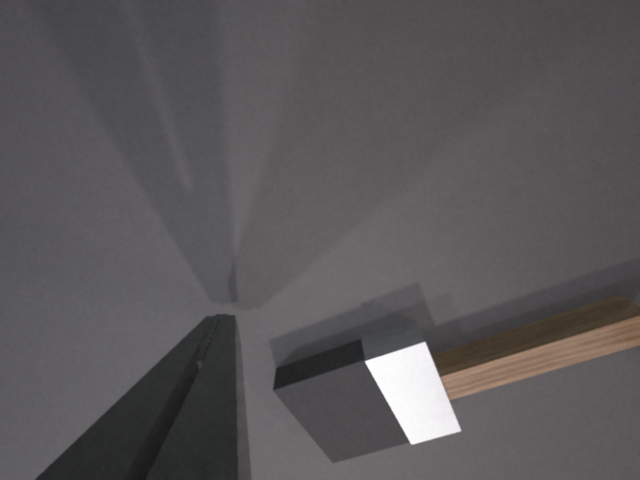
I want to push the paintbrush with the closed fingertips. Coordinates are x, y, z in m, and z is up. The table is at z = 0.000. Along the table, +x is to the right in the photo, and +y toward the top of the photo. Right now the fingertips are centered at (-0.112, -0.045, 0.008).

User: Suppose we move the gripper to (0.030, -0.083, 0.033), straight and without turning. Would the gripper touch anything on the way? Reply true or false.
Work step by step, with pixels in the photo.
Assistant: Path of the gripper's tip: (225, 327) to (576, 439)
Height above the table: 0.008 m to 0.033 m
Nothing is in the way.
Answer: false

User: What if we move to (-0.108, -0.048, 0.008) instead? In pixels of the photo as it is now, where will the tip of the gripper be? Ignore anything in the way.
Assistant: (236, 332)

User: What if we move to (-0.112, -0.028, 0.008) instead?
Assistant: (218, 291)

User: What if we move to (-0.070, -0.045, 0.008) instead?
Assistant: (325, 325)

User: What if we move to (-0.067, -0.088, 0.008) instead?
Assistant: (331, 392)

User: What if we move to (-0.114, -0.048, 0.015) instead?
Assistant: (215, 346)
